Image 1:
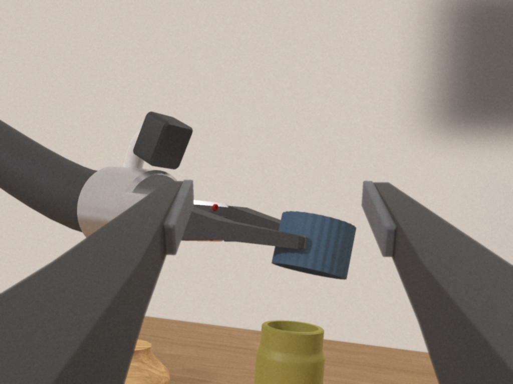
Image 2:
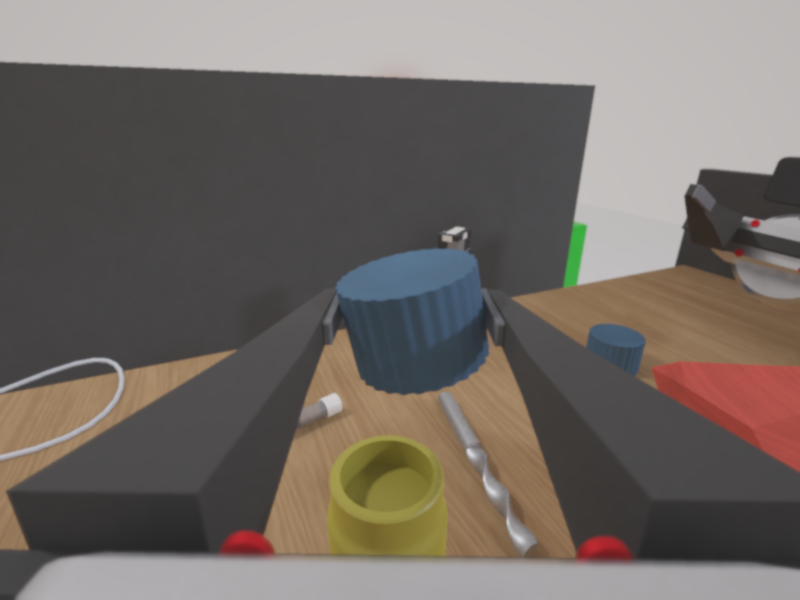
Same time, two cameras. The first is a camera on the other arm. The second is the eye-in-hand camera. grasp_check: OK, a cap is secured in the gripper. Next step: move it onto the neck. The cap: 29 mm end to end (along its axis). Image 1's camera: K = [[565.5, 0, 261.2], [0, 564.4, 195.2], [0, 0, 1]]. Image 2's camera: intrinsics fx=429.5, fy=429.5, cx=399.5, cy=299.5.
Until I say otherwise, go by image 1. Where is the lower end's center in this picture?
[308, 271]
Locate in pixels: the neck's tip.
[292, 326]
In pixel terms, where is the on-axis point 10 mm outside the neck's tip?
[294, 309]
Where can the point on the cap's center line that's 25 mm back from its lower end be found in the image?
[317, 227]
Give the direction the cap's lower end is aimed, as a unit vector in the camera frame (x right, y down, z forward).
[-0.22, 0.96, -0.18]
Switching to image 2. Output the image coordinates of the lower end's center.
[422, 355]
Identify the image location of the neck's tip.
[386, 472]
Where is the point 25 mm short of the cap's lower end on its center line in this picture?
[407, 283]
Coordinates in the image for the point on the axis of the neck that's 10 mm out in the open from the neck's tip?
[386, 448]
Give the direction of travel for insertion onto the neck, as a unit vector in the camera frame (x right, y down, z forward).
[0.00, 0.92, 0.39]
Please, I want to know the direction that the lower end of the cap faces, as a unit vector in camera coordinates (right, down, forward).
[0.20, 0.91, 0.36]
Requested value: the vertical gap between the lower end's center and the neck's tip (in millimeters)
35 mm
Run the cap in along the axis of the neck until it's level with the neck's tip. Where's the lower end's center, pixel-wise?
[420, 440]
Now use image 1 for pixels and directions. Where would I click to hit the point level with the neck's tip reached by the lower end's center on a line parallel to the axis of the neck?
[303, 333]
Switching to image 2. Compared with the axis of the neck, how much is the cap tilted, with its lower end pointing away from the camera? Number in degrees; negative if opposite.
-1
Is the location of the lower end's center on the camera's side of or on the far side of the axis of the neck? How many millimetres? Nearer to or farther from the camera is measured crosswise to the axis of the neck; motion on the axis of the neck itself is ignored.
far side, 15 mm
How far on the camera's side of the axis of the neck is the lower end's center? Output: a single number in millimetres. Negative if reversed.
-15
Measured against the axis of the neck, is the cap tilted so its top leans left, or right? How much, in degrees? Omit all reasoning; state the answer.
left, 12 degrees
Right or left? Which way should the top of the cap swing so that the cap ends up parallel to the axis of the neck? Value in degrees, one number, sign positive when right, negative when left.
12
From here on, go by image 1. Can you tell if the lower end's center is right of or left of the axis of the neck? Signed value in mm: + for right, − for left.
6
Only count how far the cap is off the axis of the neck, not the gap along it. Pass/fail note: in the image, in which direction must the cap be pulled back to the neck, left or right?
Left
